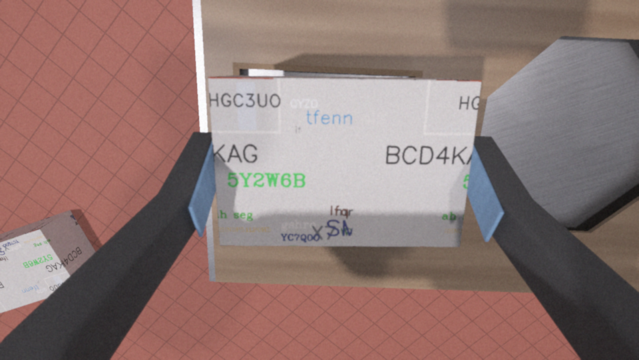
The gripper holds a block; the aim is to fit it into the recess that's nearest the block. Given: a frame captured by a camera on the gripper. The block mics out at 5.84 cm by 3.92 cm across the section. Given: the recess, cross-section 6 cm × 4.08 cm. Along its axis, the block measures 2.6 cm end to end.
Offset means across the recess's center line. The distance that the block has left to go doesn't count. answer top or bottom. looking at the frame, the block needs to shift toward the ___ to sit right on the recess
bottom
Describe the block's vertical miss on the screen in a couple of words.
Too far up
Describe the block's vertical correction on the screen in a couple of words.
Move it down
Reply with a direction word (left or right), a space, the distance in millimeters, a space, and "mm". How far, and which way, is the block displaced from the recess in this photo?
right 3.0 mm
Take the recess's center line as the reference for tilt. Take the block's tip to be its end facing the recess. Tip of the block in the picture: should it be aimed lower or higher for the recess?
higher
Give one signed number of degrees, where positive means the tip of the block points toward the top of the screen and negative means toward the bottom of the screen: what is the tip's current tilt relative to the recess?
-2
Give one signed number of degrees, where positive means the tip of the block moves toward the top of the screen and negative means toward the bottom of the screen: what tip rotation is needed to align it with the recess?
2
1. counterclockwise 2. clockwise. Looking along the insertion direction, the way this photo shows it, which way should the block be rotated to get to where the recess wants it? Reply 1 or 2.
2
